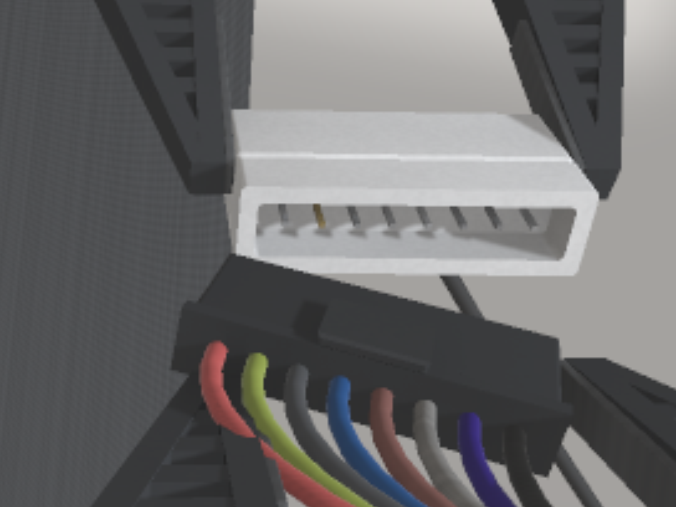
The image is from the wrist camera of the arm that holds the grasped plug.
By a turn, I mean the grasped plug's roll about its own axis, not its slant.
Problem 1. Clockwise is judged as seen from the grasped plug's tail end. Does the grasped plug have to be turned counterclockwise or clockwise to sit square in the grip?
counterclockwise
